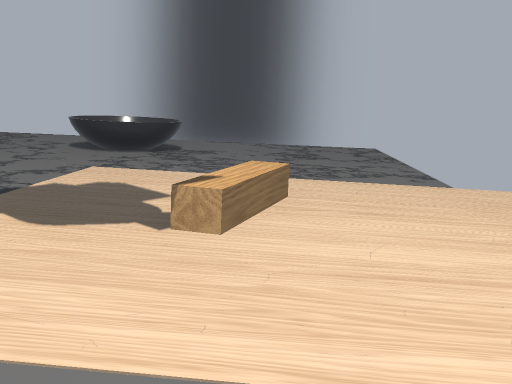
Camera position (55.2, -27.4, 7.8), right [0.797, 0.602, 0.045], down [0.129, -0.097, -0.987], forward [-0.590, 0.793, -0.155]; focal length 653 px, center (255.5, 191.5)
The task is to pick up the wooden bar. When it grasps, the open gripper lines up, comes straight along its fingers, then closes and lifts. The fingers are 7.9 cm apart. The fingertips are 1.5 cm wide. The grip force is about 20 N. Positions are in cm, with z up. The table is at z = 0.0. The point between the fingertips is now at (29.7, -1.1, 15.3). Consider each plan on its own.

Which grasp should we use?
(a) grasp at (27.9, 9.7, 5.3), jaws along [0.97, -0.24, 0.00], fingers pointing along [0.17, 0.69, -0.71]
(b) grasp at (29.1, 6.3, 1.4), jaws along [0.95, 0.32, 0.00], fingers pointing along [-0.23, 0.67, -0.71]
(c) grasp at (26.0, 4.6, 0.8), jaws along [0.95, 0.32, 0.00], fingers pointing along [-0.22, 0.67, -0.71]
(b)

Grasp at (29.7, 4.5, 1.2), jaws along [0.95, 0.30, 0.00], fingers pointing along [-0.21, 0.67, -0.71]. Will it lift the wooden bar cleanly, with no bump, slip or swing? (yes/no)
yes

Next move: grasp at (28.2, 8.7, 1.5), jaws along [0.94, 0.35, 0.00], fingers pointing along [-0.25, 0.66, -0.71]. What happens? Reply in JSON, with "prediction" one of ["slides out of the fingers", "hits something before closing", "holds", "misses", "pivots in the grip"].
{"prediction": "holds"}
